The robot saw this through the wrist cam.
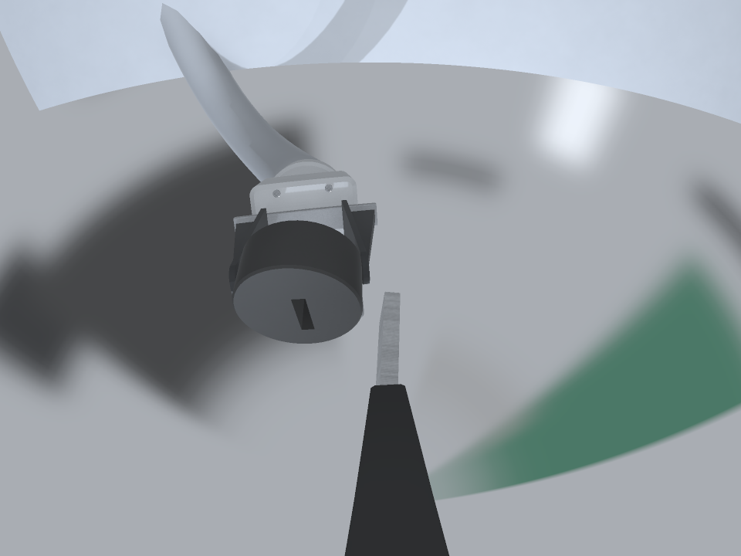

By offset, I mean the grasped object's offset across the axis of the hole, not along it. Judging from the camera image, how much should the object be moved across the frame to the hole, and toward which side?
29.7 mm toward the left

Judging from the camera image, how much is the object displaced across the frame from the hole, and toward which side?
29.7 mm toward the right

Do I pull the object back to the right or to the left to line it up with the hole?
left

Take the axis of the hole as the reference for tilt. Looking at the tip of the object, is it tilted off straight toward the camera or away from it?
Toward

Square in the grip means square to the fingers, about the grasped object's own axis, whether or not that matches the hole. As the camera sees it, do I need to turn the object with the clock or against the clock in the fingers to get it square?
against

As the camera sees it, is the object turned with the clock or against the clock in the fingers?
with

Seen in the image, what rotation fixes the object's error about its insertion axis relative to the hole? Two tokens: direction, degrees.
anticlockwise 7

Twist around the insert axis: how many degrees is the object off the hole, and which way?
7°, clockwise

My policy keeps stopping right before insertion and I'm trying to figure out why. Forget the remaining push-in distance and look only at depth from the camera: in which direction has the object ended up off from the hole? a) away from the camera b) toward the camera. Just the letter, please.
b

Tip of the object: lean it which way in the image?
Left
